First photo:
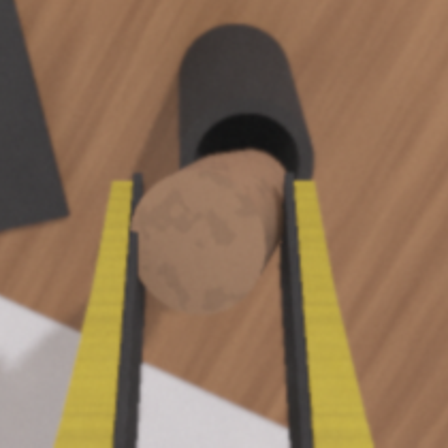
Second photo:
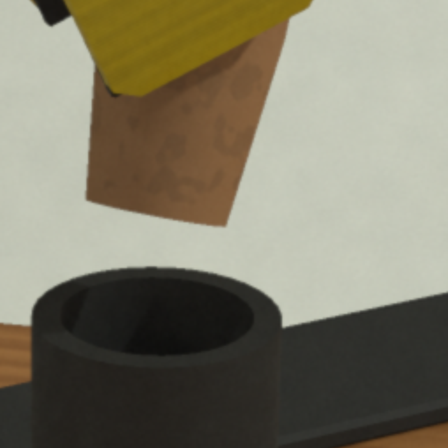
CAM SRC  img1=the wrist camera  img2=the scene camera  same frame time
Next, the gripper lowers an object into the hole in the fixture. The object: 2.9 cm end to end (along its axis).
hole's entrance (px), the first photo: [246, 162]
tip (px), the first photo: [250, 191]
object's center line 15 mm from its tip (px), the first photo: [226, 215]
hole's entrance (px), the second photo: [156, 315]
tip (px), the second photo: [155, 213]
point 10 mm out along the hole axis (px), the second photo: [159, 195]
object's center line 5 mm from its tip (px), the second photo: [168, 148]
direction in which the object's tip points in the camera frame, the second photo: [-0.19, 0.98, 0.09]
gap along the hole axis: 8.6 mm
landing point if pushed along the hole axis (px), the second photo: [154, 316]
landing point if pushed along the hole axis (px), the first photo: [247, 164]
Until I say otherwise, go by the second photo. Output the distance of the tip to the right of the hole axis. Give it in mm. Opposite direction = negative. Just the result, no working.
-0.2
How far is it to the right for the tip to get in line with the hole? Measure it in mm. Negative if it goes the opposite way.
0.2
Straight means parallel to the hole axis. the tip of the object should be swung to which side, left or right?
right
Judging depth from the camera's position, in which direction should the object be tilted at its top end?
Toward the camera's position
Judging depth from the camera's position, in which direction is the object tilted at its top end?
Away from the camera's position
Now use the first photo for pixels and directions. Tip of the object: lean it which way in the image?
Left
